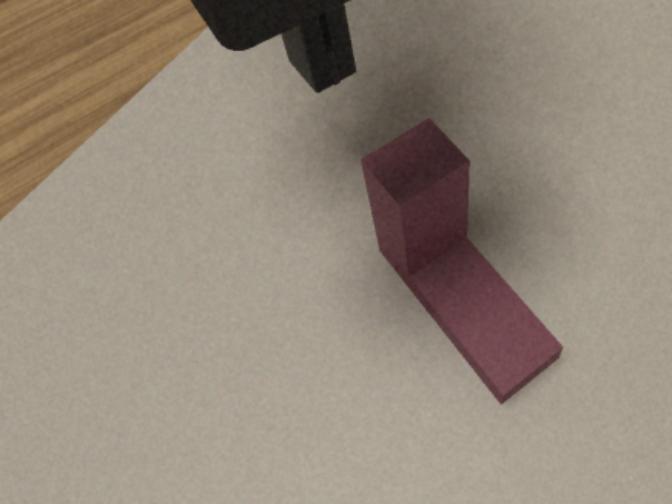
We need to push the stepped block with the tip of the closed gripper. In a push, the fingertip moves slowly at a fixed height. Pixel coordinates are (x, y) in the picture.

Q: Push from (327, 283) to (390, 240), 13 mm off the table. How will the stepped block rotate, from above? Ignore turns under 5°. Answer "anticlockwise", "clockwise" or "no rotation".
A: clockwise
